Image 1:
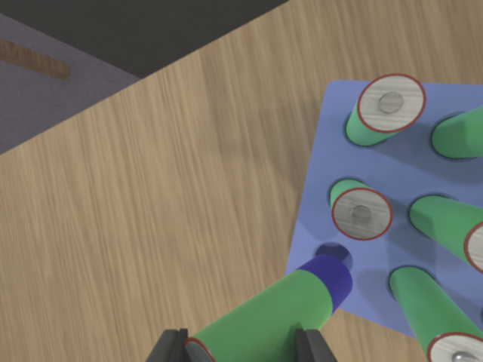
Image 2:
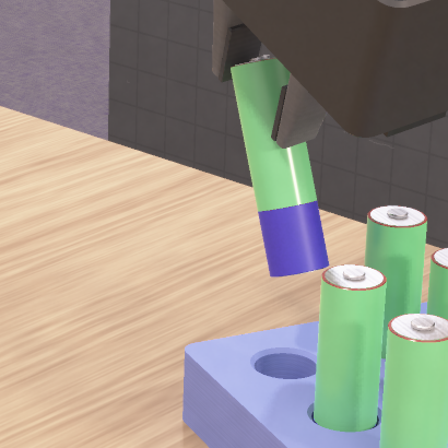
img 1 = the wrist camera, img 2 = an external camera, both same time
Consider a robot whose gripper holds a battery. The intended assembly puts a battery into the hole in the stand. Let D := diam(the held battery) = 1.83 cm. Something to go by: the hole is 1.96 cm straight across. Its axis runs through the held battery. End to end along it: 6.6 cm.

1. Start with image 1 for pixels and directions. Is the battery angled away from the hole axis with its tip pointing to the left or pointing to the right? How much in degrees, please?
22° right
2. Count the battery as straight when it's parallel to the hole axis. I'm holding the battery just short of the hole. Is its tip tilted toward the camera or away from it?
Away from the camera.
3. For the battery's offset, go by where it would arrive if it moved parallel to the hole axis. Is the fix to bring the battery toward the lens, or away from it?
Away from the lens, 5 mm.
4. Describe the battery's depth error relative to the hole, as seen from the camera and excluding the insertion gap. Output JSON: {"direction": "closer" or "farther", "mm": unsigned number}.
{"direction": "closer", "mm": 5}
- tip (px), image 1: (329, 275)
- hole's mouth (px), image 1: (333, 260)
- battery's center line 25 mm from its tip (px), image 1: (300, 301)
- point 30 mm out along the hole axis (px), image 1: (334, 290)
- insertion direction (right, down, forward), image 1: [0.38, -0.07, 0.92]
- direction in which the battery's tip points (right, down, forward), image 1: [0.71, -0.04, 0.71]
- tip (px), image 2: (299, 271)
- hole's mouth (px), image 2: (286, 363)
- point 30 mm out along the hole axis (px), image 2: (290, 272)
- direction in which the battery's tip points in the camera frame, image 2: [0.19, 0.98, 0.00]
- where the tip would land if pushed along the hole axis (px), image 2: (295, 356)
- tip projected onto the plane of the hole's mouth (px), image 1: (329, 251)
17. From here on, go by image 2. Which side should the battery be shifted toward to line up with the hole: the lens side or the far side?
the lens side
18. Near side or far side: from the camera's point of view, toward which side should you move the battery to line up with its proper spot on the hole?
Near side
